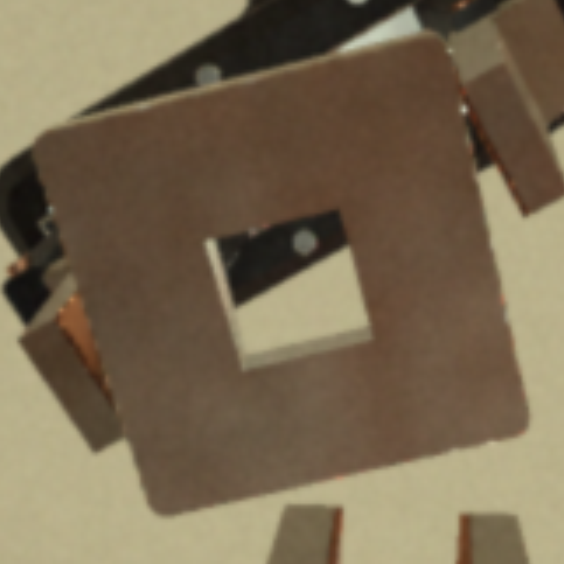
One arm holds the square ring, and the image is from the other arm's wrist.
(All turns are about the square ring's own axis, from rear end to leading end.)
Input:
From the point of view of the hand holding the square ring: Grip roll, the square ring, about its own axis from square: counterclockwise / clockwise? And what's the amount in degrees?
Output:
Counterclockwise, 15.7 deg
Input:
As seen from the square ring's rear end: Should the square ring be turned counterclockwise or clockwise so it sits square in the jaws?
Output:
Clockwise
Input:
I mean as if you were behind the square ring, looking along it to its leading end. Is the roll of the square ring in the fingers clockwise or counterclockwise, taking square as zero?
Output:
Counterclockwise
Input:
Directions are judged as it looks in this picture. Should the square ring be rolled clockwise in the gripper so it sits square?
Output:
No
